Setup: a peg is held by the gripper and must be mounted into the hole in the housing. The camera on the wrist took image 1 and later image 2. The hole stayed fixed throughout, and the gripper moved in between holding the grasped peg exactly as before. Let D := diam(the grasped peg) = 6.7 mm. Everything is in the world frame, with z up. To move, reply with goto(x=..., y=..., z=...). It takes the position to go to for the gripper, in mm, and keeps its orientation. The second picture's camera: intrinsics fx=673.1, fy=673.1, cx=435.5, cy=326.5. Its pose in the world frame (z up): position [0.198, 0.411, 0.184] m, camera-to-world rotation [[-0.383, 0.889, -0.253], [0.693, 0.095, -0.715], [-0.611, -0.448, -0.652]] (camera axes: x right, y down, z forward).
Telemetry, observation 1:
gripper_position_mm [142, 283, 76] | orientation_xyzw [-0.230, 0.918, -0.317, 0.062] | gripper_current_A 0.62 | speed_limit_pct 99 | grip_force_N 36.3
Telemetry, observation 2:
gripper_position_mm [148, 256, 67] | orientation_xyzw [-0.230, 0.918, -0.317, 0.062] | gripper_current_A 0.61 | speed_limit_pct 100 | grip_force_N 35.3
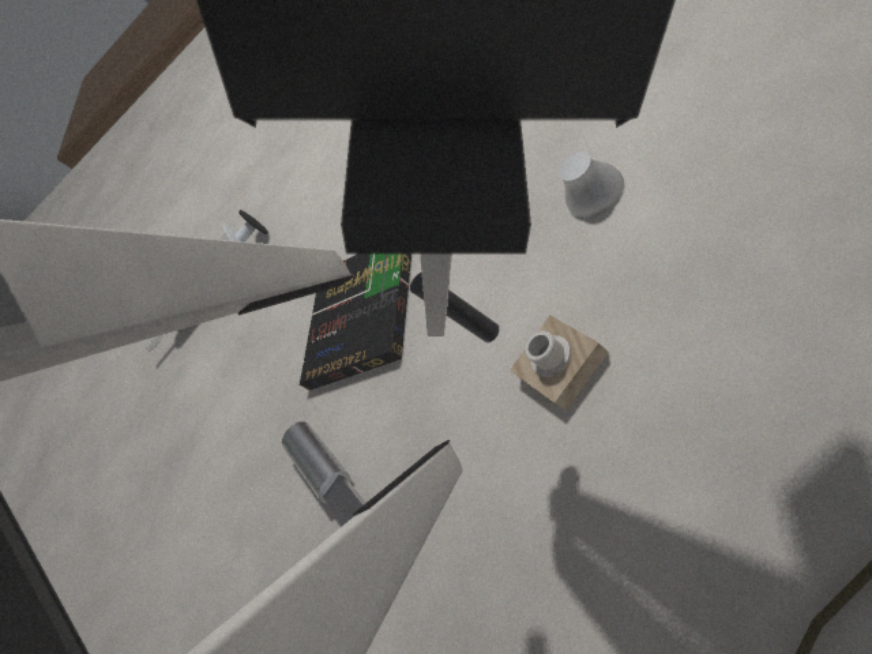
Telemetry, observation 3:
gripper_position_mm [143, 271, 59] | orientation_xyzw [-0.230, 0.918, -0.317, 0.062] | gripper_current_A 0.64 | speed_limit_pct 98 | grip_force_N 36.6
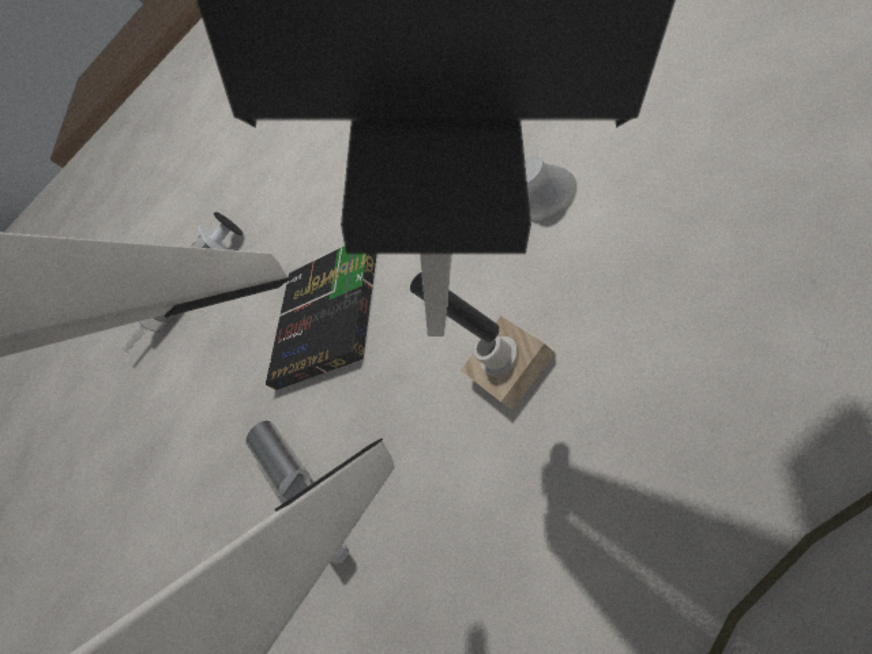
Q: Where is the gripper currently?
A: [143, 271, 59]
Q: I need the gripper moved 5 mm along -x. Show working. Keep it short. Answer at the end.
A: Now at [143, 271, 59]
Move by [-5, 0, 0]
x: 143 - 5 = 138
y: 271 + 0 = 271
z: 59 + 0 = 59
=> goto(x=138, y=271, z=59)
